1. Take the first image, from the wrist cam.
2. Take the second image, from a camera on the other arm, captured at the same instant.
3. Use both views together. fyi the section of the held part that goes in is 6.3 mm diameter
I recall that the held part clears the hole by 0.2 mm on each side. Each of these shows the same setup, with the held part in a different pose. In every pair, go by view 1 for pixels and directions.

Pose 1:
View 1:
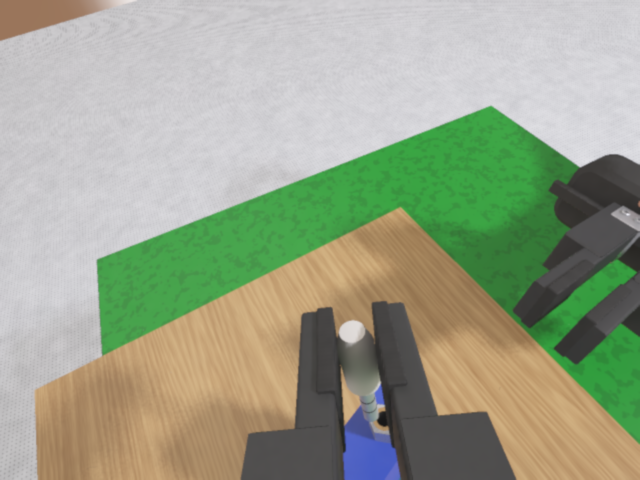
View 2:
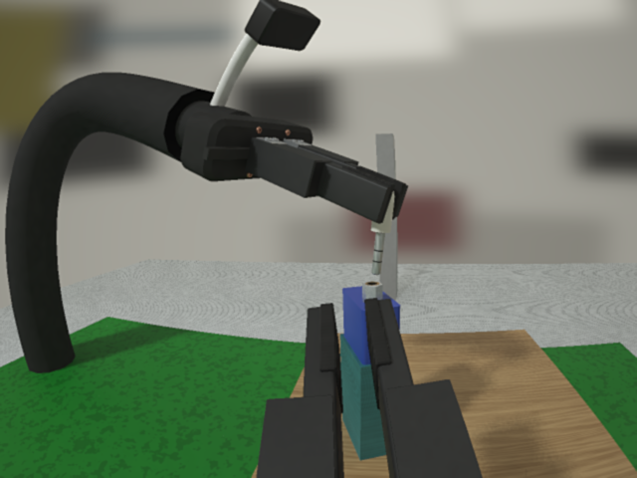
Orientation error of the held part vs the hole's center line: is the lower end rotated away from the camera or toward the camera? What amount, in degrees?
Toward, 7°

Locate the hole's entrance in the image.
(384, 418)

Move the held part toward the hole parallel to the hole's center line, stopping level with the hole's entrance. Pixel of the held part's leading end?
(372, 419)

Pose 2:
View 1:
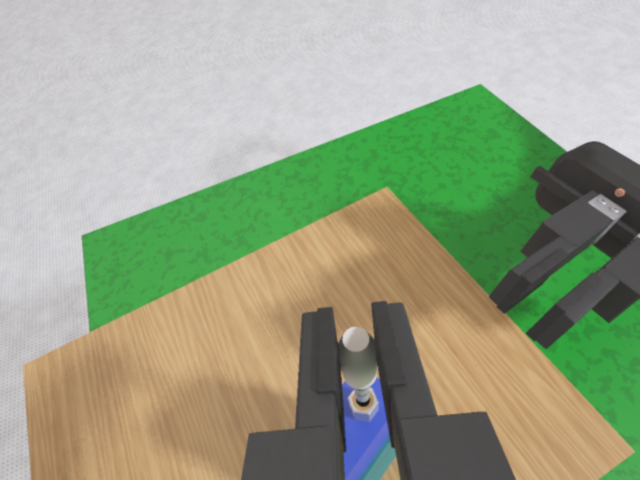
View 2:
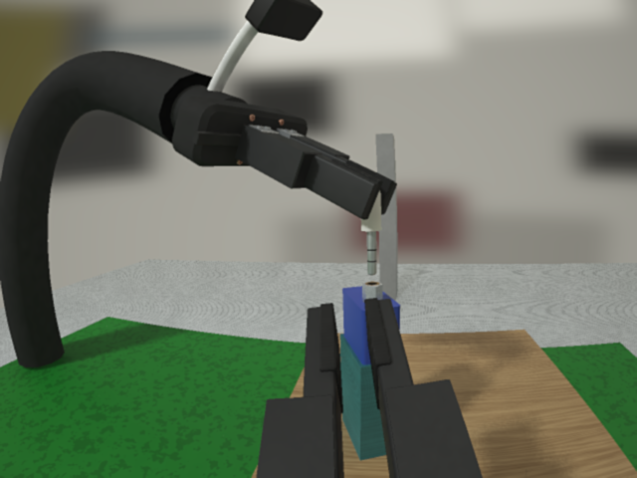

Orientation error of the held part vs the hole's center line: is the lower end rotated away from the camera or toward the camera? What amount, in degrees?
0°

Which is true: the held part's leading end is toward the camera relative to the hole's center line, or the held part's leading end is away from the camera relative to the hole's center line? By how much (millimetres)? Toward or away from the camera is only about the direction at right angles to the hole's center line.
0.0 mm

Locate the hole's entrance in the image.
(362, 399)

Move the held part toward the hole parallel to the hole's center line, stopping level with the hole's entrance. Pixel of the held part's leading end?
(362, 399)

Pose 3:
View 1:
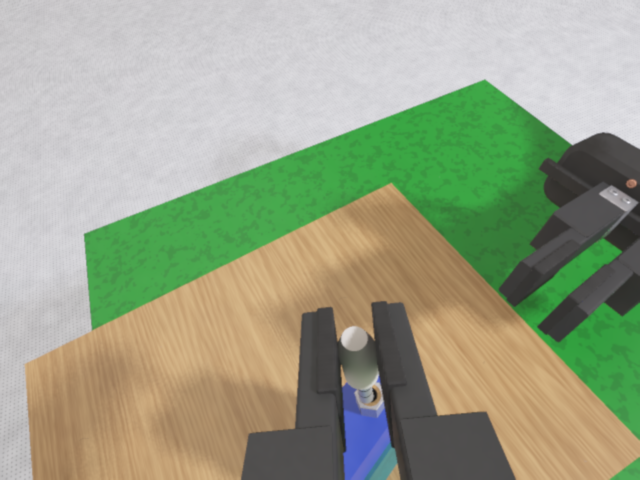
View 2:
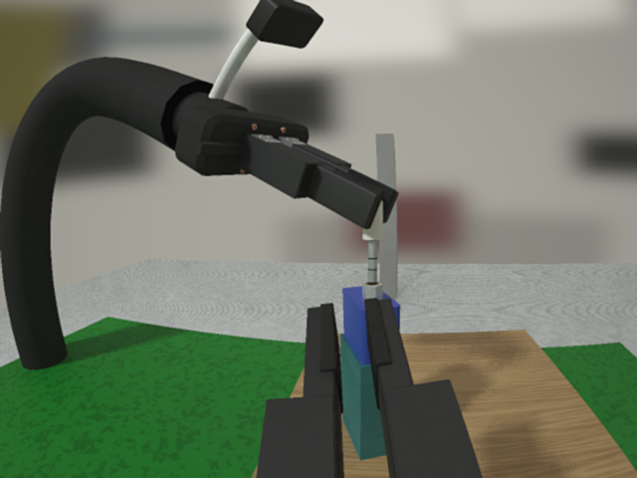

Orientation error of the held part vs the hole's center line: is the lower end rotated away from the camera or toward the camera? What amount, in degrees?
Toward, 1°

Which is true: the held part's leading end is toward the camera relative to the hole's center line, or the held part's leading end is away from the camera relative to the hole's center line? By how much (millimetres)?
Toward, 0.8 mm

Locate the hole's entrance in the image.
(370, 394)

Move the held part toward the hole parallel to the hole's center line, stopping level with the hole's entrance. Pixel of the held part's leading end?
(366, 397)

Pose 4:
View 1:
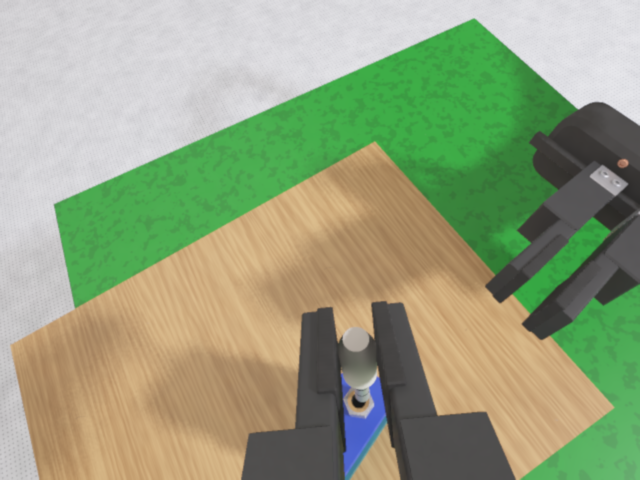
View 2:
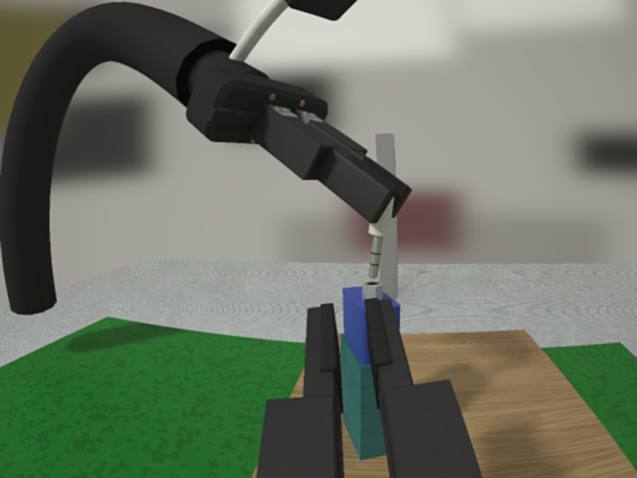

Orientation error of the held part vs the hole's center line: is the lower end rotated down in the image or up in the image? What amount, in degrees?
Down, 10°

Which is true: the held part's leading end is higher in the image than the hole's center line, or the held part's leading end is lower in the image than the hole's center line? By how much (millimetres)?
Higher, 1.7 mm

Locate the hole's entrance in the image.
(358, 400)

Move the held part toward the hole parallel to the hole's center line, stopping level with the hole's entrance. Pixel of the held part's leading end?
(362, 396)
